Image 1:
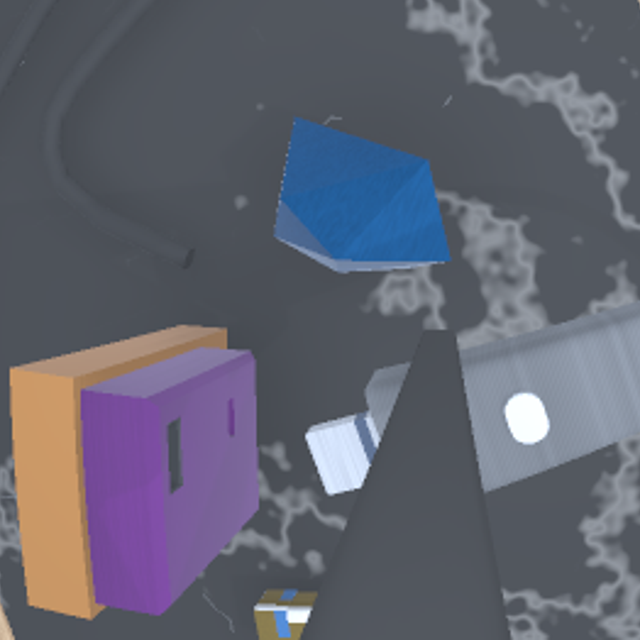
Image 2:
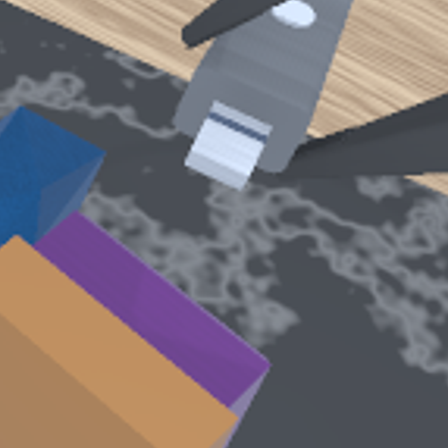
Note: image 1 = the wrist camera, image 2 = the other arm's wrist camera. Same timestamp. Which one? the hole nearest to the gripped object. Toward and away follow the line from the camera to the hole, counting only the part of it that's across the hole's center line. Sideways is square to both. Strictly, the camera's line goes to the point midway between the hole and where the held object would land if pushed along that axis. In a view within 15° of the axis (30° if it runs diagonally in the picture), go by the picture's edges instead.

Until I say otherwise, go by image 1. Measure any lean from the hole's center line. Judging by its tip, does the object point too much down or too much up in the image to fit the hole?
down
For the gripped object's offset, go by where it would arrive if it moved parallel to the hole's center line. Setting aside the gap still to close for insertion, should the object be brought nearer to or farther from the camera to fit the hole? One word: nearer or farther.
farther
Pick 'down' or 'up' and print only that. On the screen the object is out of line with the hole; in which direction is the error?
up
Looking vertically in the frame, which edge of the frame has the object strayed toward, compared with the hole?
The top edge
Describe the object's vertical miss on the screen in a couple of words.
Too far up
